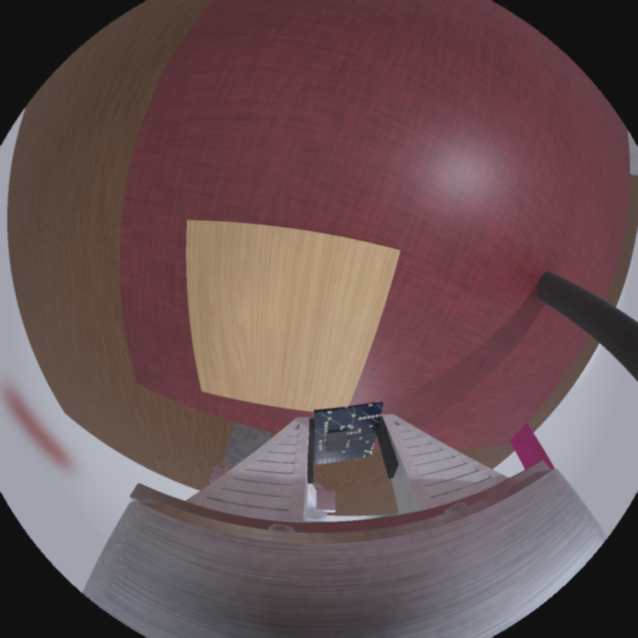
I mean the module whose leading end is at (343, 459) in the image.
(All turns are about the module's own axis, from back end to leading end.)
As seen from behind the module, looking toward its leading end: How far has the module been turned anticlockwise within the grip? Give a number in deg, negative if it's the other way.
8
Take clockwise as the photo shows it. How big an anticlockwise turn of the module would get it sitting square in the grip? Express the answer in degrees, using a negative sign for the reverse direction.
-8
